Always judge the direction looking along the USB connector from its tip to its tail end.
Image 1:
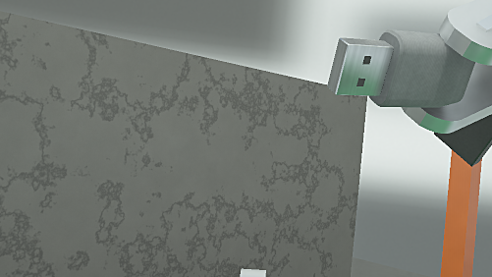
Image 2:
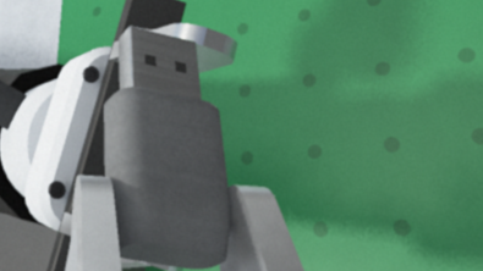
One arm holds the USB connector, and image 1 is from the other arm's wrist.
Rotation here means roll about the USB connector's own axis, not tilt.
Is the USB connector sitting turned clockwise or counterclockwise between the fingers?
Counterclockwise
